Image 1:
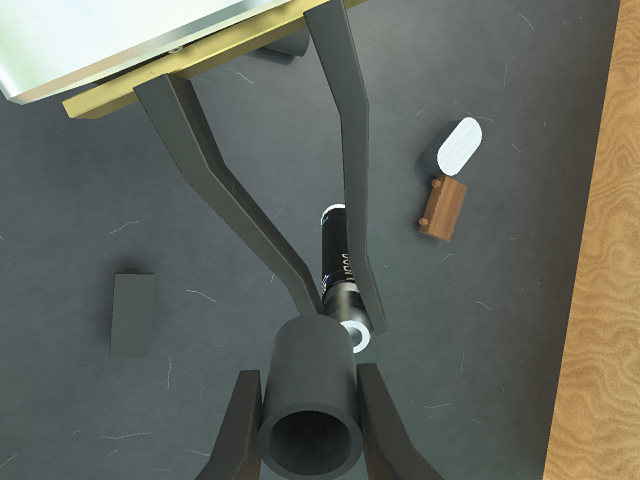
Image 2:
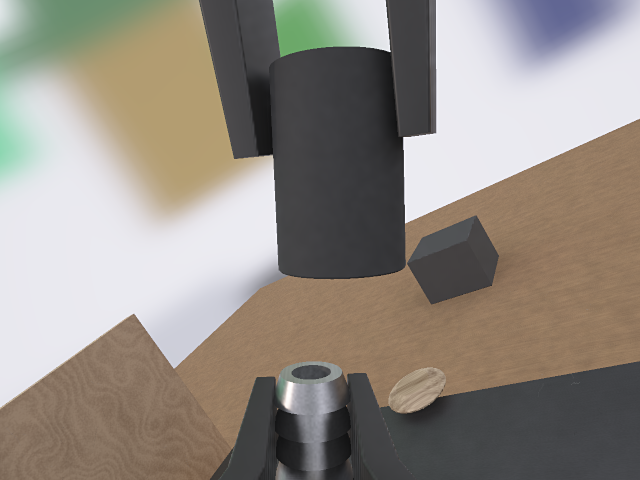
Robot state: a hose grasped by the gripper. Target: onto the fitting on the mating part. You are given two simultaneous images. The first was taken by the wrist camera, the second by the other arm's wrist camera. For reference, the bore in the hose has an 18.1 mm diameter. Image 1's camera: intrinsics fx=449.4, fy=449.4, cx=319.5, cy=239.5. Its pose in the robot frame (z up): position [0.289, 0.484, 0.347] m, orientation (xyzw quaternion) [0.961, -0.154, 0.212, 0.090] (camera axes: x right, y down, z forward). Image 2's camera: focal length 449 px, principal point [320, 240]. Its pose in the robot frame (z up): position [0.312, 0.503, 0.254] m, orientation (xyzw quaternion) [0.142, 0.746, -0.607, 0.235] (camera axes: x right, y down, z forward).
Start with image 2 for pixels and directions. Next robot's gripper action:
Shift the hose 6.6 mm left and 17.9 mm farther from the camera. Then guide it straight on.
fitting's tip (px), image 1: [349, 337]
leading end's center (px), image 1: [313, 347]
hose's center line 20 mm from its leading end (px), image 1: [311, 396]
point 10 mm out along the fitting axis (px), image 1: [351, 355]
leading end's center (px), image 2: [341, 267]
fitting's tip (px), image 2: [311, 372]
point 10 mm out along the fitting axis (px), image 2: [309, 327]
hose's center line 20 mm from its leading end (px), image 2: [337, 154]
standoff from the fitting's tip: 25.7 mm
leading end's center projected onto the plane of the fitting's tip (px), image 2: [345, 406]
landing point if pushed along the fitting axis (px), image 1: [314, 300]
